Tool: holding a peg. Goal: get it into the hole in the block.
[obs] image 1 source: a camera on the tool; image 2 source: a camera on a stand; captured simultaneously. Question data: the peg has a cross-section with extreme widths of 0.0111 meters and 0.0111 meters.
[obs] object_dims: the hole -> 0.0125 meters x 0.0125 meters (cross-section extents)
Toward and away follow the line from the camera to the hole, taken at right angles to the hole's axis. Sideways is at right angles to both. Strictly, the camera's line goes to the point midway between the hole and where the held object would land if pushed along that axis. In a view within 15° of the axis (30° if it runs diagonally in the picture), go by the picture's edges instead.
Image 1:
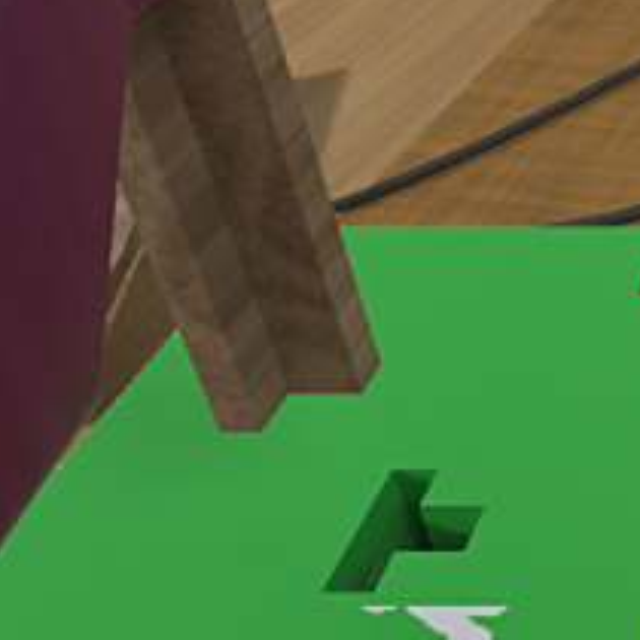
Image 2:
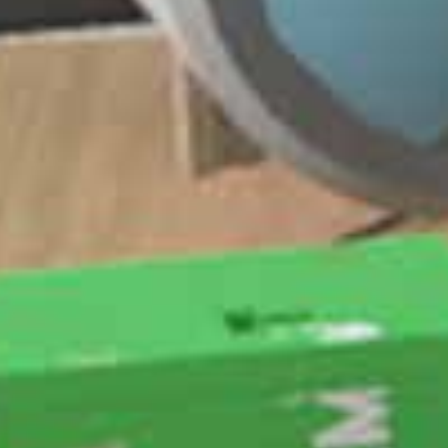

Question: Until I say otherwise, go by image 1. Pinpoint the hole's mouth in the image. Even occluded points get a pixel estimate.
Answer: (416, 528)
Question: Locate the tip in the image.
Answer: (317, 382)
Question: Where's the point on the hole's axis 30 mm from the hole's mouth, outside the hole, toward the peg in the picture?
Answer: (349, 320)
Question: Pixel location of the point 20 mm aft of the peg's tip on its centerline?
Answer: (263, 227)
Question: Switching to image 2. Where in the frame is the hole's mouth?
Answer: (270, 319)
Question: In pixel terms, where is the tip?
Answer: (225, 167)
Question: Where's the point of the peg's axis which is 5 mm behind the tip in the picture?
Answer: (223, 131)
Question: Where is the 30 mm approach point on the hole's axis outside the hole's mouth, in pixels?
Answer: (259, 104)
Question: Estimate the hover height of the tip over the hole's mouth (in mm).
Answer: 21.8
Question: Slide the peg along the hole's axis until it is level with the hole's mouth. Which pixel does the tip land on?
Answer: (233, 322)
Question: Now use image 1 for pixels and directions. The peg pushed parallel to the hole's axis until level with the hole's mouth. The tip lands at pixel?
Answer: (368, 528)
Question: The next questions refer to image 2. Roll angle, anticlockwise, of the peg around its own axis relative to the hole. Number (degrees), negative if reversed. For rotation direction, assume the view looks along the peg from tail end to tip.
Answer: 0.0
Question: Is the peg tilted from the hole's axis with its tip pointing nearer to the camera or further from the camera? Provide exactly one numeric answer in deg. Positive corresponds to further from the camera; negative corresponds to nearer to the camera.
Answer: 0.0
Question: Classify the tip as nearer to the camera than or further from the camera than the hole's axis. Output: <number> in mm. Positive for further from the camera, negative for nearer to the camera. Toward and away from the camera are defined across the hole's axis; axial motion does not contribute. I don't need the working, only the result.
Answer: -0.8
